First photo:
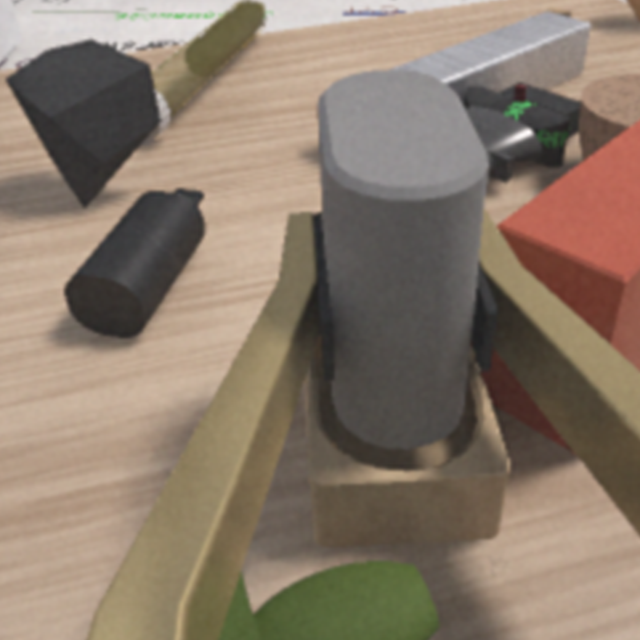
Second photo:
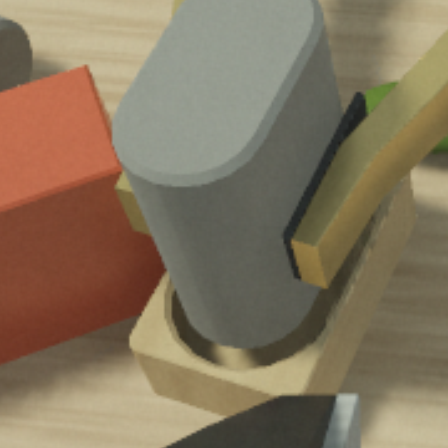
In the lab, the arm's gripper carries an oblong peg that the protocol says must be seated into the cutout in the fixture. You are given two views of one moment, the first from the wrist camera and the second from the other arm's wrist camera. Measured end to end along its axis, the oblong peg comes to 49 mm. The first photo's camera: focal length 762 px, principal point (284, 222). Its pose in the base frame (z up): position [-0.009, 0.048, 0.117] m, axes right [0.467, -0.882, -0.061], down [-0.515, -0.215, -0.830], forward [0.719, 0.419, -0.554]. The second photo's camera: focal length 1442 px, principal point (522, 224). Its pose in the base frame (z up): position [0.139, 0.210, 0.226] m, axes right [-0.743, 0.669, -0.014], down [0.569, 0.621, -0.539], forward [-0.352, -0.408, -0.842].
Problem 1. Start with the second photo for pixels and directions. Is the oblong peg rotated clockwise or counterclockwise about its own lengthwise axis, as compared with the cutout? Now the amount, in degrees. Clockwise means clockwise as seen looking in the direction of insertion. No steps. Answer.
0 degrees
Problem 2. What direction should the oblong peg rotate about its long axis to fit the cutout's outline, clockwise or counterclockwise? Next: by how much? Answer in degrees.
0 degrees
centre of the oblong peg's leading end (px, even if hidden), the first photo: (390, 364)
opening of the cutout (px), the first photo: (390, 365)
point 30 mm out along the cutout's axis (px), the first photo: (393, 230)
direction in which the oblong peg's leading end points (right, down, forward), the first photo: [0.06, 0.83, 0.55]
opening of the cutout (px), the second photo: (273, 249)
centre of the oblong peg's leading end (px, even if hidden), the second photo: (273, 249)
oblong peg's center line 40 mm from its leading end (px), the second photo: (230, 107)
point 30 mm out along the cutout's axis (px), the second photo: (242, 147)
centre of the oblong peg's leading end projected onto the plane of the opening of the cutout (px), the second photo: (273, 249)
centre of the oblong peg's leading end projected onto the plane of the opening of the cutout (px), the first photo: (390, 365)
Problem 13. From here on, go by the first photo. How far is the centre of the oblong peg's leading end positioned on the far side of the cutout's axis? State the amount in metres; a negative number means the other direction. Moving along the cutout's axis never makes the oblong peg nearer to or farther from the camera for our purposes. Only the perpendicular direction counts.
0.0000
